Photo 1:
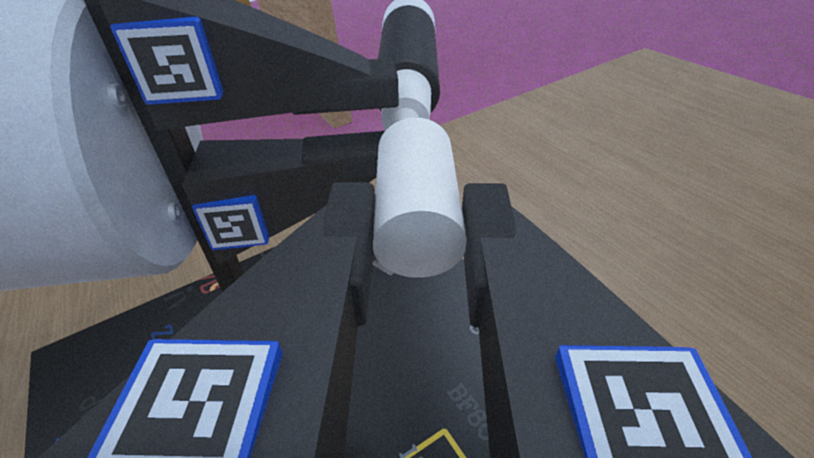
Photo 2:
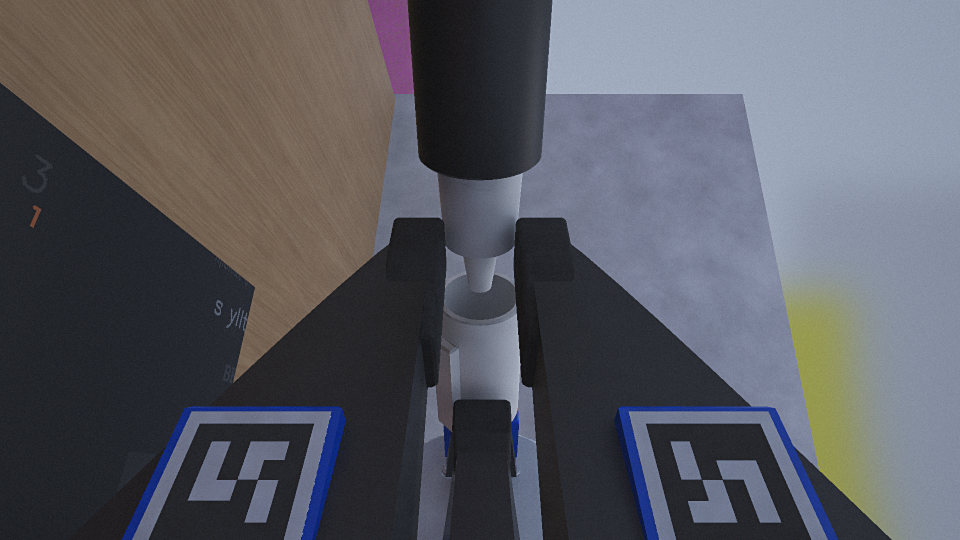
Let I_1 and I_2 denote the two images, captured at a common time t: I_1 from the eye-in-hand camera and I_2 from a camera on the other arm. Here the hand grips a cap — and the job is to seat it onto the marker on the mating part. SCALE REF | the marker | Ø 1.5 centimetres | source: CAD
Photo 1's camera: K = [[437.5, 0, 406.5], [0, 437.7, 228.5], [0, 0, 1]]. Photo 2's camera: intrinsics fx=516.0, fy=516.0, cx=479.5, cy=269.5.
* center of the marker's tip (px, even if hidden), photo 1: (404, 141)
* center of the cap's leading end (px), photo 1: (414, 149)
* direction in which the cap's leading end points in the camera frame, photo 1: [-0.02, -0.68, 0.73]
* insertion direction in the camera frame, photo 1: [0.01, -0.68, 0.73]
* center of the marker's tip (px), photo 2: (479, 286)
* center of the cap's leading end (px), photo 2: (480, 294)
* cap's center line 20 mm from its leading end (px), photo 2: (480, 362)
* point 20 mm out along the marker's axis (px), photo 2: (479, 358)
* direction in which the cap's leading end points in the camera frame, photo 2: [-0.01, -0.81, -0.59]
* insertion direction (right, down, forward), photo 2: [0.00, -0.82, -0.57]
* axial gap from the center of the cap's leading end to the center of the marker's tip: 4.2 mm
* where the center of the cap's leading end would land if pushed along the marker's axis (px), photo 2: (480, 278)
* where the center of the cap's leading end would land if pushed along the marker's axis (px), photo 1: (414, 141)
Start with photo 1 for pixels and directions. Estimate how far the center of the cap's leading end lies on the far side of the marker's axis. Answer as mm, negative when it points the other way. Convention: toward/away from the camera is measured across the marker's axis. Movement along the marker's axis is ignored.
-0.1
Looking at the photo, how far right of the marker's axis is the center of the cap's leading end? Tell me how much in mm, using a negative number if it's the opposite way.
+2.6
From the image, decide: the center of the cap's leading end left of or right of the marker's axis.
right
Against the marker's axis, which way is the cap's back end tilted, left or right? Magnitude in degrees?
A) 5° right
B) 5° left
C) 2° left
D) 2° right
D
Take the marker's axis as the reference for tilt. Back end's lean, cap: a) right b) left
a
